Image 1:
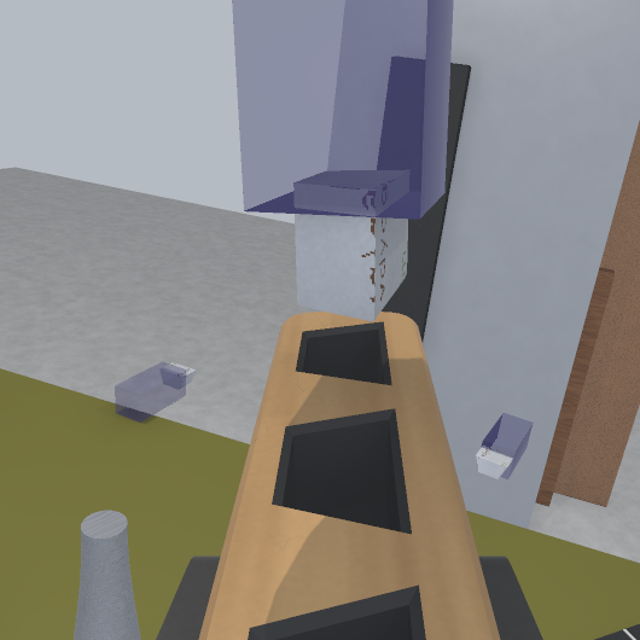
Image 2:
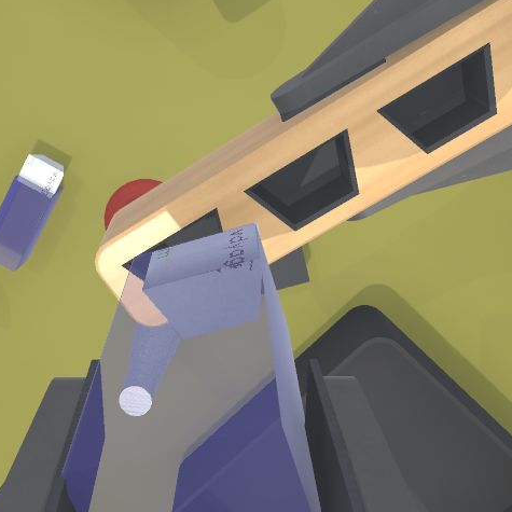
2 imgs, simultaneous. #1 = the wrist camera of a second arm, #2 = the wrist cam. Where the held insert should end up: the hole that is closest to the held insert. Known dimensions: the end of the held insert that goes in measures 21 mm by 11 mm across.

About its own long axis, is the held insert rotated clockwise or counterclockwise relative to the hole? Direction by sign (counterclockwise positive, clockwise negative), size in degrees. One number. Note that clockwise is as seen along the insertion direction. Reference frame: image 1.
-15.2
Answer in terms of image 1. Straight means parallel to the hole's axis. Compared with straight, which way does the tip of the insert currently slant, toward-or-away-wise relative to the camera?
Toward the camera
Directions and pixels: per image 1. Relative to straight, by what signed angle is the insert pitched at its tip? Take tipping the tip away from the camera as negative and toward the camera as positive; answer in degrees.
+2.0°
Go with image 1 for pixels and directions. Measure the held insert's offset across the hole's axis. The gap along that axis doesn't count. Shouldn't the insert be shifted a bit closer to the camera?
No
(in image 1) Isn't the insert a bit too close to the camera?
Yes
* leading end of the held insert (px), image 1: [352, 295]
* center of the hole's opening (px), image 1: [343, 350]
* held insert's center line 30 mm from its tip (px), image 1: [352, 56]
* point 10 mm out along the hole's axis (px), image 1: [343, 287]
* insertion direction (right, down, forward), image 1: [0.00, 0.93, 0.37]
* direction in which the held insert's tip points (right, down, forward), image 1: [0.00, 0.94, 0.34]
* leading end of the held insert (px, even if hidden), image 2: [213, 261]
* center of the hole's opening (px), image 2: [185, 261]
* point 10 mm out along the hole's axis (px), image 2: [183, 282]
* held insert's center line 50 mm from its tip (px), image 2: [205, 455]
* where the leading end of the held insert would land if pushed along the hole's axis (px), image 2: [212, 238]
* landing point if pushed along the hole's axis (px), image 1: [352, 371]
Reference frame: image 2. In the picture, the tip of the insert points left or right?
right
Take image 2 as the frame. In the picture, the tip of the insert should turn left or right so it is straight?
left
